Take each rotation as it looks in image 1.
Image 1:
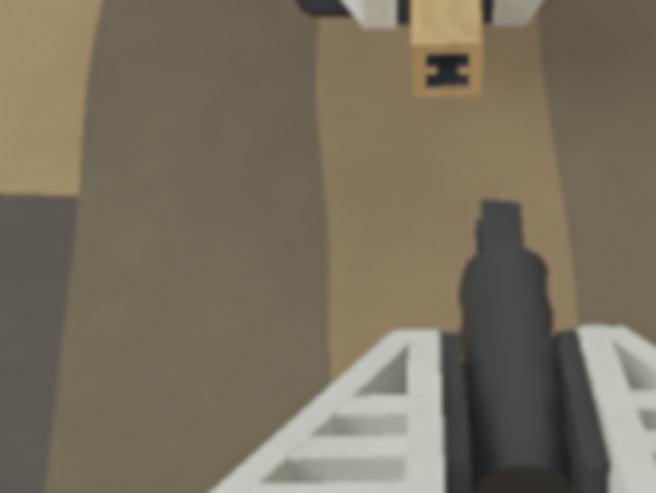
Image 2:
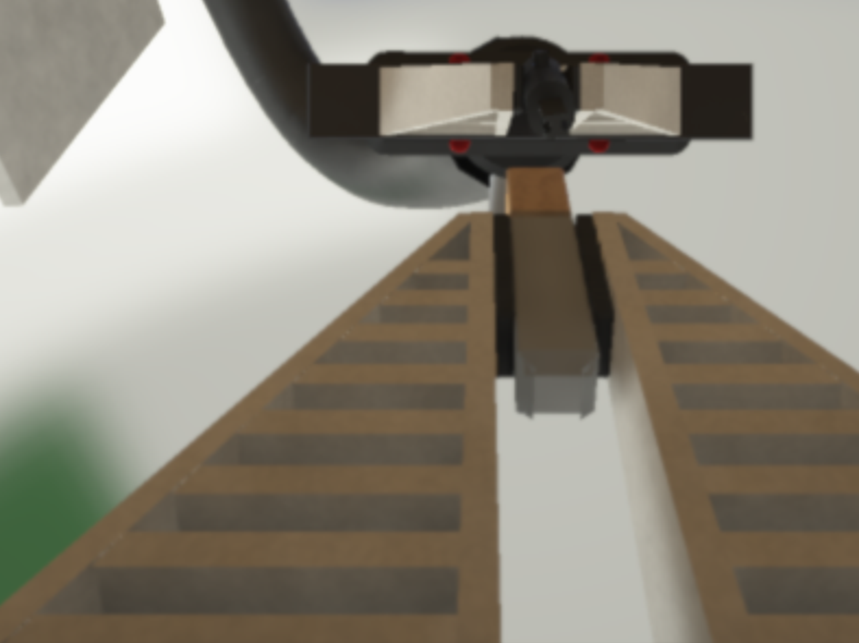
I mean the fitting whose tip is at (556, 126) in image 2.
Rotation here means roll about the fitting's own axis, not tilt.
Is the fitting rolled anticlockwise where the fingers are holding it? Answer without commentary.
no

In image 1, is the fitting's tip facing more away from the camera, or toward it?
away
